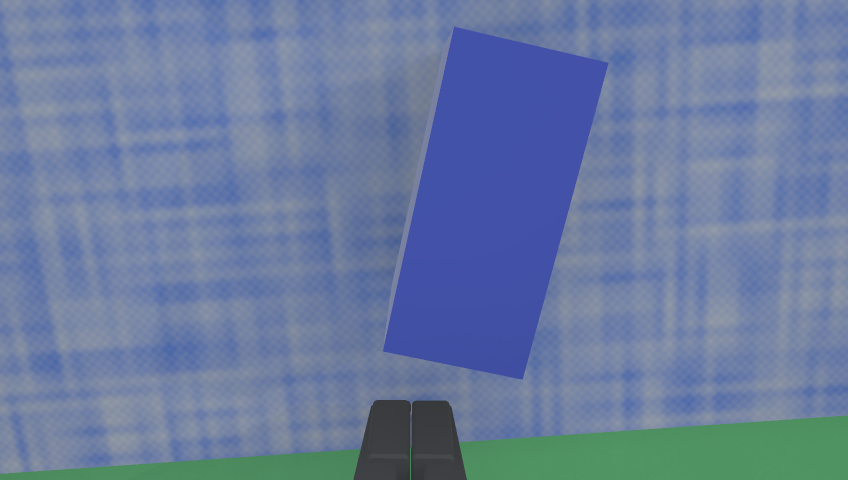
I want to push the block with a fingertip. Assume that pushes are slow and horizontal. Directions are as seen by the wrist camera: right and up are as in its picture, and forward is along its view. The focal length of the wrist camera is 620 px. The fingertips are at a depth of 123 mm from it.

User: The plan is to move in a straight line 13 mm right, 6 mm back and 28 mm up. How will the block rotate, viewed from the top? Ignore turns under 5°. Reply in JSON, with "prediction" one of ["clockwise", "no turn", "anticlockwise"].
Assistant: {"prediction": "anticlockwise"}
